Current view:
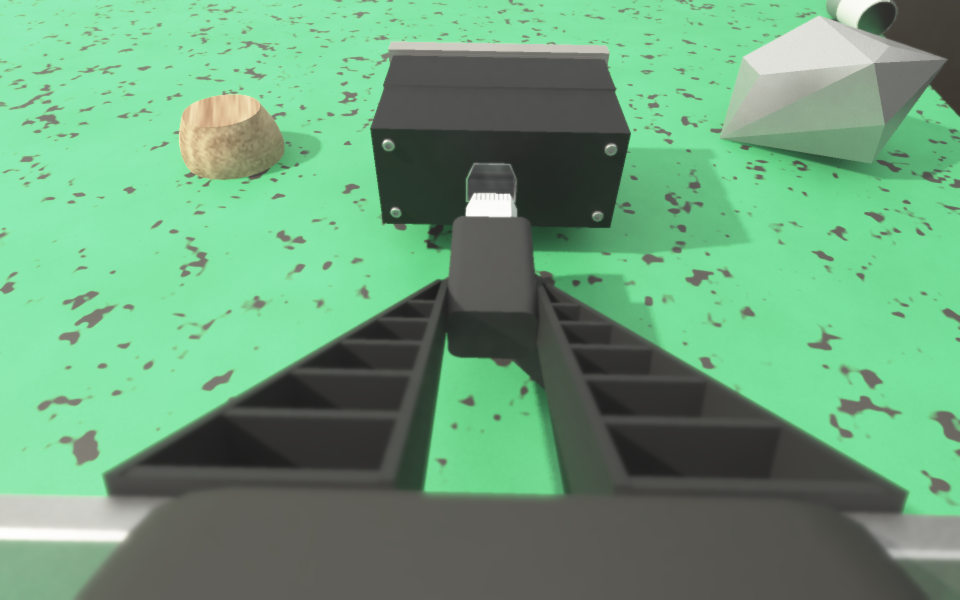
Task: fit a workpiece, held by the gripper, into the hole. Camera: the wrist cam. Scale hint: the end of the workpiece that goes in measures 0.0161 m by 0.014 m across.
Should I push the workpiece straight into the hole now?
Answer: Yes. It's lined up and straight, so push it straight in.

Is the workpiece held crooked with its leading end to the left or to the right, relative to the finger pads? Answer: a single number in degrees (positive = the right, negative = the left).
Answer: 0

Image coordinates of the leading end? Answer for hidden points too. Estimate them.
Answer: (491, 211)

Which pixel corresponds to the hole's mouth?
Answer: (491, 183)

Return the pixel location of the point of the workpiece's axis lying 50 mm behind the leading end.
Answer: (491, 325)

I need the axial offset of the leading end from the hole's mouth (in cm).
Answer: 1.70 cm

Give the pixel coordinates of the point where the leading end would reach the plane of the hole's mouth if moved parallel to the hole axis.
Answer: (491, 183)

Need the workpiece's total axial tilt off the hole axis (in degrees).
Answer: 0°
